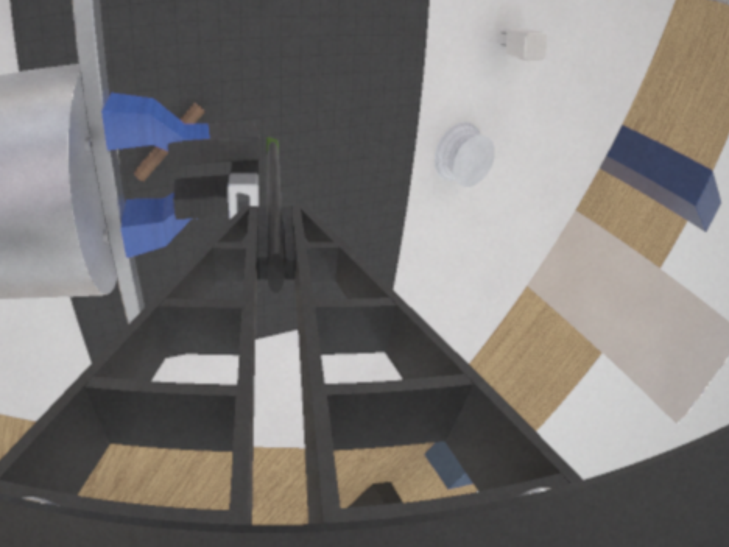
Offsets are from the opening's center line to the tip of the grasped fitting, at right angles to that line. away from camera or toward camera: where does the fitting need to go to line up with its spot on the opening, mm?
away from camera, 18.7 mm

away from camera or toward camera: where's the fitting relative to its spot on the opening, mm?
toward camera, 18.7 mm

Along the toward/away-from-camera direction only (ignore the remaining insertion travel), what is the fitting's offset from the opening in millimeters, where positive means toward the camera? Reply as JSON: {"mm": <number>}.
{"mm": 18.7}

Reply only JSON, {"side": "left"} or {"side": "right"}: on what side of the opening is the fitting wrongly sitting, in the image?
{"side": "right"}

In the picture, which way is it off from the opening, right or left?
right
